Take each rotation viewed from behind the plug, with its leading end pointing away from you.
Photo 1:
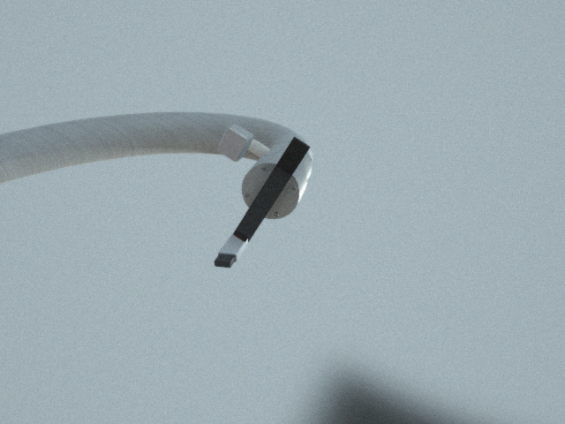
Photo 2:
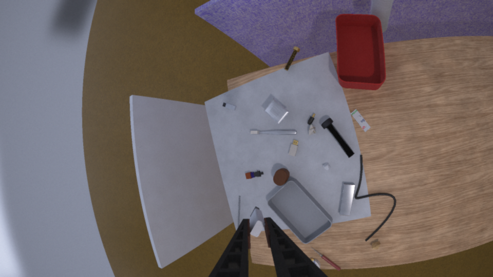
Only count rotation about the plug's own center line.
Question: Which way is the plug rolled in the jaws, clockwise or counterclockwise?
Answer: Clockwise
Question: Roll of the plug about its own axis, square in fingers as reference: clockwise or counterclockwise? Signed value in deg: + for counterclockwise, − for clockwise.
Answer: -30
